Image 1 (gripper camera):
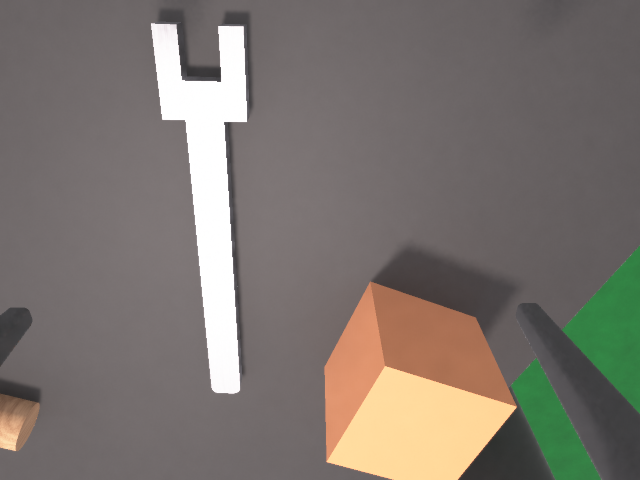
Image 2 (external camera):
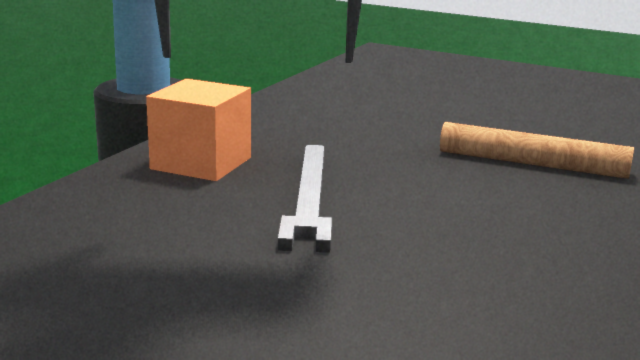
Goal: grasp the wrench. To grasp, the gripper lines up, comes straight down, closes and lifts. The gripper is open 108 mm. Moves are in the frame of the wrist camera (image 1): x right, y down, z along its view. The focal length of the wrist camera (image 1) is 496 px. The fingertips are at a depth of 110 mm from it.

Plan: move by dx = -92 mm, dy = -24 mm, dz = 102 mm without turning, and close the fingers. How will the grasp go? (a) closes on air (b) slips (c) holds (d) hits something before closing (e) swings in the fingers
d

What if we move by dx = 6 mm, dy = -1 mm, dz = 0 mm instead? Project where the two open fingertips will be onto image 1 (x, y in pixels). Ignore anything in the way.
[55, 312] and [541, 308]

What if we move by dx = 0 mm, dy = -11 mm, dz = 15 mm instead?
[64, 263] and [491, 259]
